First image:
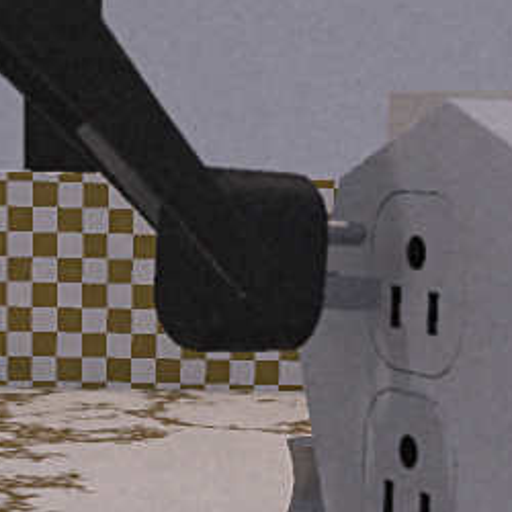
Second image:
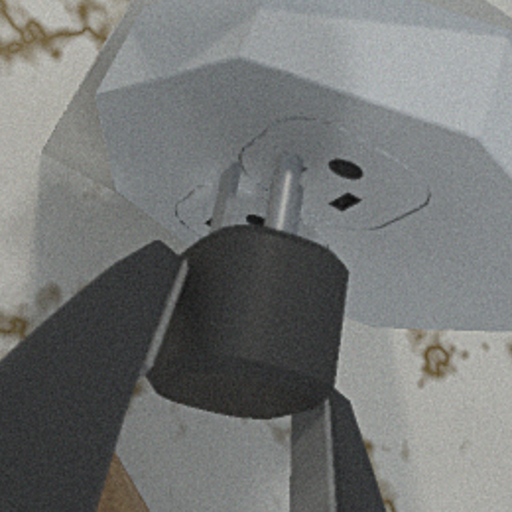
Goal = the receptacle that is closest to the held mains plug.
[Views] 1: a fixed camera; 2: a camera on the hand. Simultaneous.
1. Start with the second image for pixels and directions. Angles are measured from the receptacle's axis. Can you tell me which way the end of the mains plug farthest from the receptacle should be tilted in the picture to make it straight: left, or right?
Left
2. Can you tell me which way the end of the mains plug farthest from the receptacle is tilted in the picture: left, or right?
Right
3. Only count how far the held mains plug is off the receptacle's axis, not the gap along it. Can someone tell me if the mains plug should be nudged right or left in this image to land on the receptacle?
It should be nudged right.
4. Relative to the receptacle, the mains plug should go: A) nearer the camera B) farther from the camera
B
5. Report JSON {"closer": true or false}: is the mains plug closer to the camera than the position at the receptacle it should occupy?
{"closer": true}
